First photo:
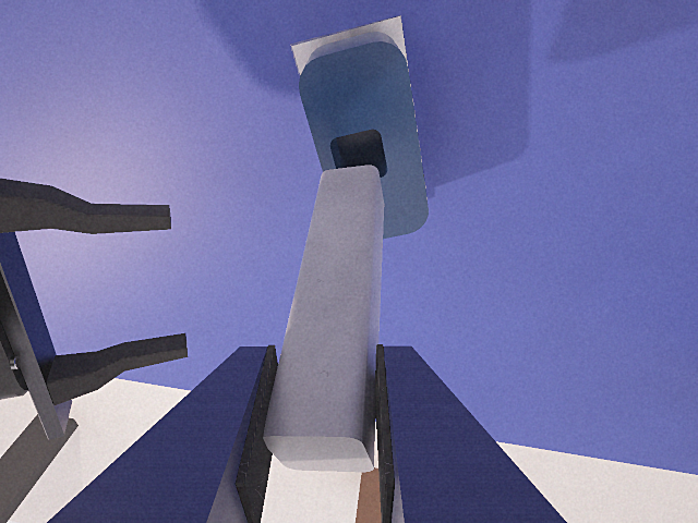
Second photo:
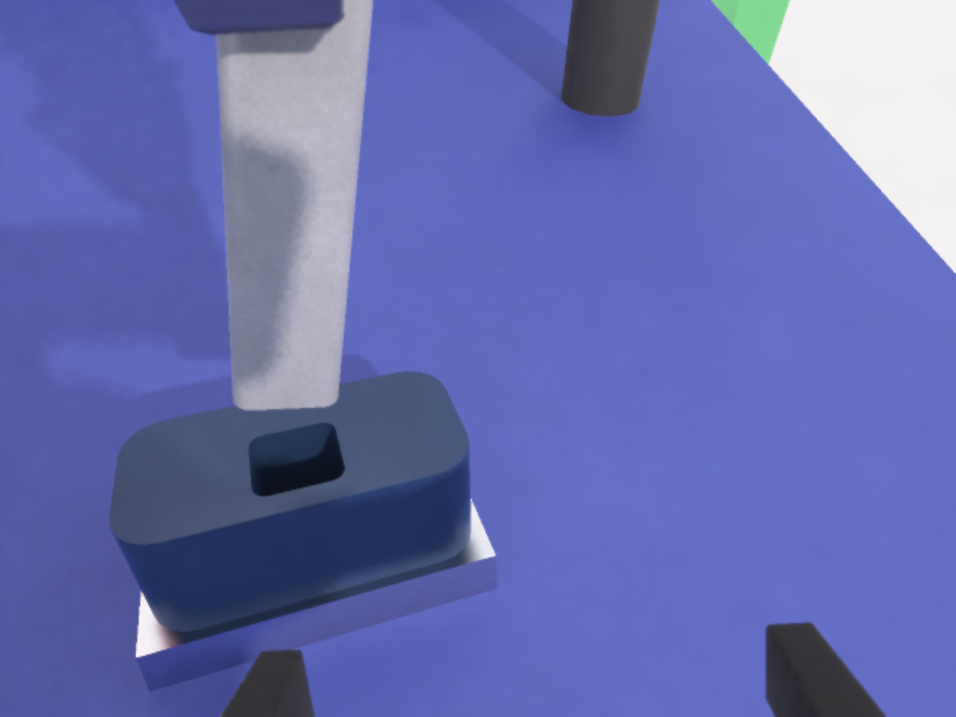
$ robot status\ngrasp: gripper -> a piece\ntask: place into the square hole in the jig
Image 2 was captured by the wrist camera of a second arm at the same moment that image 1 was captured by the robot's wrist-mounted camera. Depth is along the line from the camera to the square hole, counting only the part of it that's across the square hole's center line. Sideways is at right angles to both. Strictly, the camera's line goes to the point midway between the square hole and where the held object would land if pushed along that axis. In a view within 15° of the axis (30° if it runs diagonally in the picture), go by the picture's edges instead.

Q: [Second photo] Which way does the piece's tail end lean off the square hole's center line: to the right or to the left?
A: Right
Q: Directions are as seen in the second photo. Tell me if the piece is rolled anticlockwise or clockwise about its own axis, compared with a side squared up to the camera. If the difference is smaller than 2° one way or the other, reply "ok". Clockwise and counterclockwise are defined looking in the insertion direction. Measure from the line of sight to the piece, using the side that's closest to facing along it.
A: Anticlockwise
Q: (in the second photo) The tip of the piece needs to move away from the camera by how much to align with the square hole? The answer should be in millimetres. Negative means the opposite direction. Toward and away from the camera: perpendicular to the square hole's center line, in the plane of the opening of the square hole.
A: 3
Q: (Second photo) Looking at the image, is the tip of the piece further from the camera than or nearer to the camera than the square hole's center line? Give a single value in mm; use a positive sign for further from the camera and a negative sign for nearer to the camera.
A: -3
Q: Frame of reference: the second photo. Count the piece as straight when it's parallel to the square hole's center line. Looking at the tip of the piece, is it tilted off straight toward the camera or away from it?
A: Away
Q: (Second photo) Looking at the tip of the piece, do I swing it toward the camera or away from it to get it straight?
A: Toward
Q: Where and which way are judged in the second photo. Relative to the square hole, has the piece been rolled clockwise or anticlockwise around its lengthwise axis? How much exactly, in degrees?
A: Clockwise, 3°
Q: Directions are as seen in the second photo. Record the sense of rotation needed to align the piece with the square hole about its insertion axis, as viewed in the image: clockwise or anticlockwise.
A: anticlockwise
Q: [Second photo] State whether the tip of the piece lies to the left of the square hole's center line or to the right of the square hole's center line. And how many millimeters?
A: Right, 2 mm
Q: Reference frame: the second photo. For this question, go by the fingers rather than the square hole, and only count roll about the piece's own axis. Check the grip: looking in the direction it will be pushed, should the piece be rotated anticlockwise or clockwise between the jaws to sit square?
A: It should be rotated clockwise between the jaws.
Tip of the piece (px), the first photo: (353, 191)
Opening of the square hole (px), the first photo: (359, 158)
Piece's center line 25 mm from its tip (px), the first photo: (347, 238)
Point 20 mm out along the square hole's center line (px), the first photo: (360, 178)
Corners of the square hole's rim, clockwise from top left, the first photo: (328, 139), (379, 127), (389, 175), (340, 186)
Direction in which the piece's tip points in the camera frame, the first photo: [0.08, -0.72, 0.68]
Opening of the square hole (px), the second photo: (295, 457)
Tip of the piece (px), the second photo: (284, 374)
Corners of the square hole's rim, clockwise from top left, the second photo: (247, 438), (333, 420), (347, 477), (252, 499)
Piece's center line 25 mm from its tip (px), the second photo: (286, 275)
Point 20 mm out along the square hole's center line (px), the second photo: (280, 391)
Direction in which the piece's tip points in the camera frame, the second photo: [-0.19, 0.76, 0.62]
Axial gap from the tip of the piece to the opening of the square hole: 26 mm
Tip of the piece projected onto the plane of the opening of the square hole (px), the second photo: (305, 464)
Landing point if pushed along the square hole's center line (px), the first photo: (353, 164)
